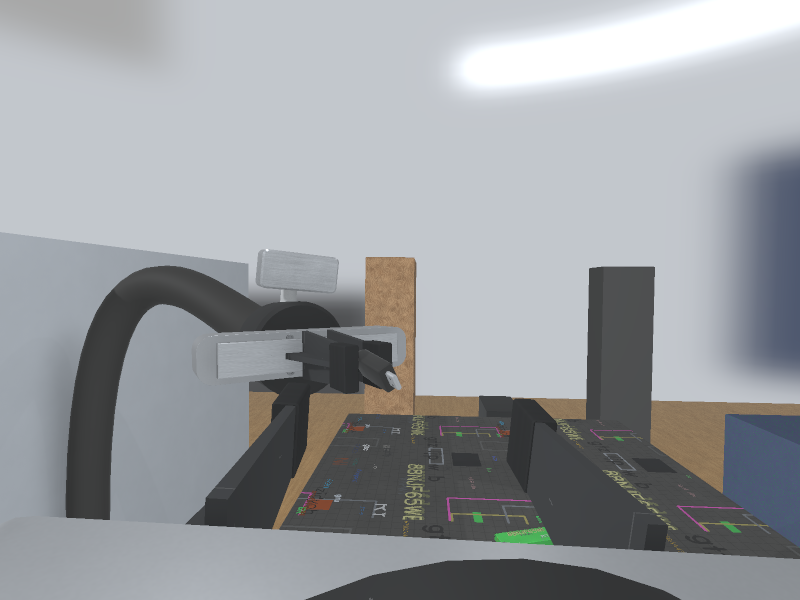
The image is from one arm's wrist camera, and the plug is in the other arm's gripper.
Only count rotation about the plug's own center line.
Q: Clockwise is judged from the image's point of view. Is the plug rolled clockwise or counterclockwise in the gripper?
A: Counterclockwise

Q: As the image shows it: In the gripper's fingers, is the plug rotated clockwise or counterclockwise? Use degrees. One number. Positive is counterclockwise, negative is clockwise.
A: +28.6

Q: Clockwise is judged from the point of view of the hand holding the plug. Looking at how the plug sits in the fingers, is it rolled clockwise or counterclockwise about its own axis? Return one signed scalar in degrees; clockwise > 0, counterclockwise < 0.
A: +28.6

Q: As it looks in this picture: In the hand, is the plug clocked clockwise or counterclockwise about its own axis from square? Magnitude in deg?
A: Counterclockwise, 28.6°
